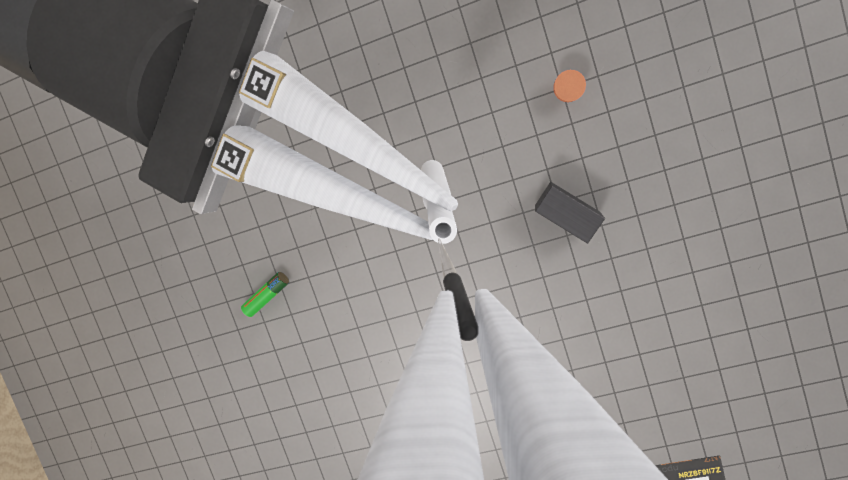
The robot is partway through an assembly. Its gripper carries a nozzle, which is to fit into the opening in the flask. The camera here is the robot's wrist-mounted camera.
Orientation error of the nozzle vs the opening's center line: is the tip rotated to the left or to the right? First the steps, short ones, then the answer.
Tip at [439, 239]
50 mm back along its center line: [454, 289]
If it were straight, that would be at [445, 283]
The difference has a component of 9.0 px to the right
At about 3.29 px/mm, that's 9.0 / 3.29 = 2.7 mm
Its tail end leans asin(2.7 / 50) = 3° that way, so its tip points to the left
Final answer: left
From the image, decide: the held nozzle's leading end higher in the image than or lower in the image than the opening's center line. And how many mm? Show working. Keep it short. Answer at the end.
Tip at [439, 239], opening at [443, 230]
Gap along the axis ≈ 19.0 mm
Pushed straight in, it lands at [437, 227]
Its miss has a component of 3.4 px toward the top of the picture
Scale that way ≈ 2.33 px/mm
Offset = 3.4 / 2.33 = 1.5 mm
Final answer: higher, 1.5 mm
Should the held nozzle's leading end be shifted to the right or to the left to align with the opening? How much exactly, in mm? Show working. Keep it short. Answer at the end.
Tip at [439, 239], opening at [443, 230]
Gap along the axis ≈ 19.0 mm
Pushed straight in, it lands at [437, 227]
Its miss has a component of 6.1 px to the left
Scale that way ≈ 2.41 px/mm
Offset = 6.1 / 2.41 = 2.5 mm
Final answer: right, 2.5 mm
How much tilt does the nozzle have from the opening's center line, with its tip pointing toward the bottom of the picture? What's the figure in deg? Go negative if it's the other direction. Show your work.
Tip at [439, 239]
50 mm back along its center line: [454, 289]
If it were straight, that would be at [445, 283]
The difference has a component of 5.6 px toward the bottom of the picture
At about 3.1 px/mm, that's 5.6 / 3.1 = 1.8 mm
Its tail end leans asin(1.8 / 50) = 2° that way, so its tip points toward the top of the picture
Final answer: -2
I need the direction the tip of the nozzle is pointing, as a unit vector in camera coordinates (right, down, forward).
[-0.07, -0.30, 0.95]
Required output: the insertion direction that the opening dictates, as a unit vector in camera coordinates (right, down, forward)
[-0.02, -0.27, 0.96]
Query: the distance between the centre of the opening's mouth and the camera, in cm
24.7 cm
